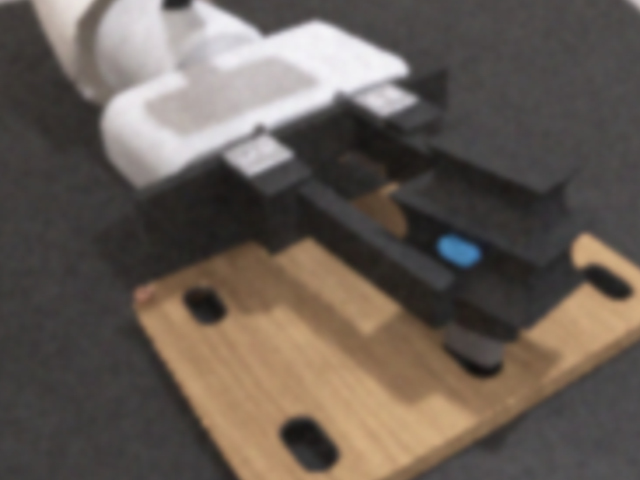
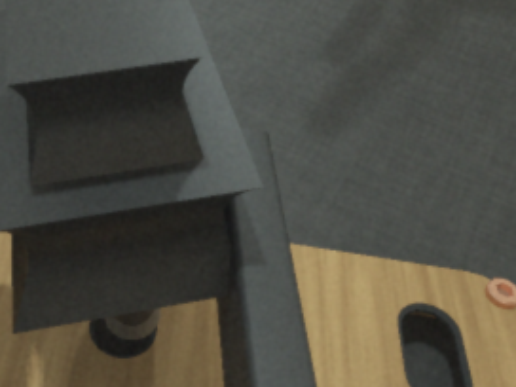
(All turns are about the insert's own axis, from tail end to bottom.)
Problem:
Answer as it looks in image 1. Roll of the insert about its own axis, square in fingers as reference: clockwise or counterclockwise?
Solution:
counterclockwise

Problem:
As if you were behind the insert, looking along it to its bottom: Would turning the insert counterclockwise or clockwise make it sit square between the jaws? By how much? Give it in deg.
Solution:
clockwise, 9.2°

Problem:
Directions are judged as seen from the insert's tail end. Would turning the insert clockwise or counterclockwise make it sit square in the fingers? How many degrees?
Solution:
clockwise, 9.2°

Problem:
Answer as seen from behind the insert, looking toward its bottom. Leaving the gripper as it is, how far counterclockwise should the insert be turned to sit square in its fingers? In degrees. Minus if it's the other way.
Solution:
-9.2
